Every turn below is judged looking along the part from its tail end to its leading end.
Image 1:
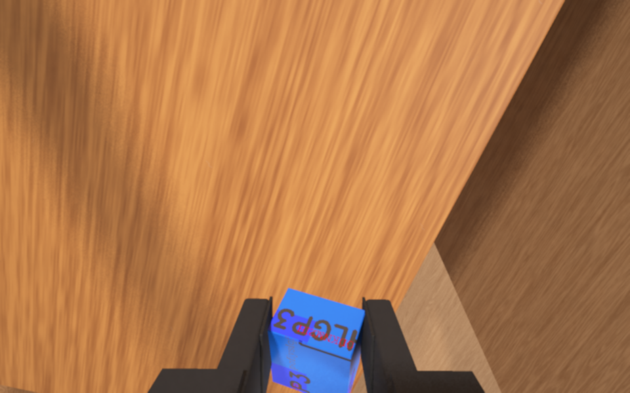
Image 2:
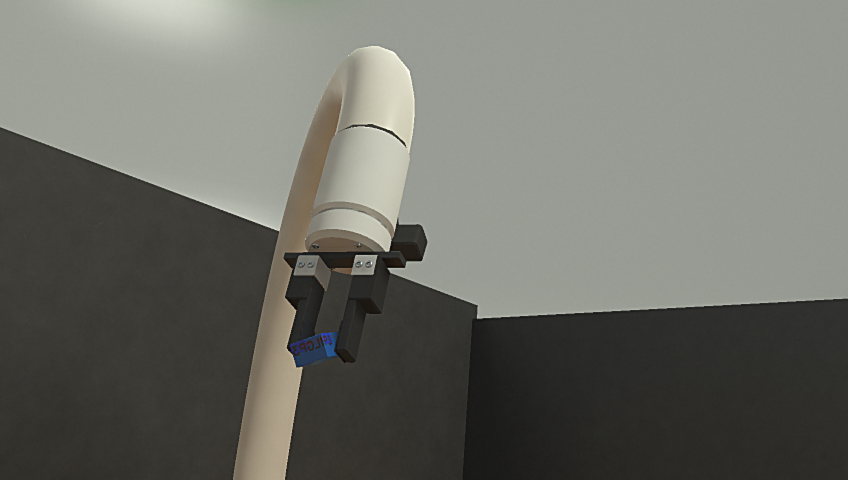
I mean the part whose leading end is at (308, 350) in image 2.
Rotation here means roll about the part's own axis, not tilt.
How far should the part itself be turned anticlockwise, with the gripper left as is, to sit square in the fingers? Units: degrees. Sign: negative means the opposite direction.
19
